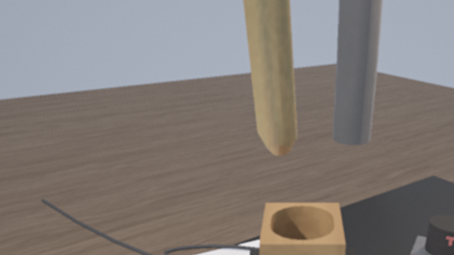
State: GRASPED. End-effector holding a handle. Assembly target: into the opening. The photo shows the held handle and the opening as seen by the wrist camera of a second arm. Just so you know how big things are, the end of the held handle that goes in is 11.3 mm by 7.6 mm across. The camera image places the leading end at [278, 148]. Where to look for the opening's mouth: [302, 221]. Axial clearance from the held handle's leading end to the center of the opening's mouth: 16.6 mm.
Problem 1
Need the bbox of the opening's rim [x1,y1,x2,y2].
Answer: [270, 206, 334, 240]

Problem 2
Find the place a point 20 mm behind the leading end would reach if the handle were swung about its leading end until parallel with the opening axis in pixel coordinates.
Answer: [276, 60]

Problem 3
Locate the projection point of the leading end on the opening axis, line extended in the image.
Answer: [302, 156]

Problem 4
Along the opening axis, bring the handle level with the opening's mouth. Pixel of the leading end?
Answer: [280, 211]

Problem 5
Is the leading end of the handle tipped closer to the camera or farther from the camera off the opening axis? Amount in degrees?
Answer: 13° farther

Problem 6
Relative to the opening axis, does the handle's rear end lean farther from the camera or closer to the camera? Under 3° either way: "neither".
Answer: Closer

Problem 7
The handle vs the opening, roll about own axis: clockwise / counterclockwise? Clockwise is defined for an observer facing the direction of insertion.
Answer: Counterclockwise

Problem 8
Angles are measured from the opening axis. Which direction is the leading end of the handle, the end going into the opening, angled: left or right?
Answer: right

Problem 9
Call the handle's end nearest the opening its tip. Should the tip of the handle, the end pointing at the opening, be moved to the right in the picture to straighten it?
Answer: No

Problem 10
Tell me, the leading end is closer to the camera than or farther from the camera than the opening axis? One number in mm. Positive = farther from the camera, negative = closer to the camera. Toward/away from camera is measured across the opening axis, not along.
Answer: 6

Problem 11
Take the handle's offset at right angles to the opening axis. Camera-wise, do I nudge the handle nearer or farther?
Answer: nearer
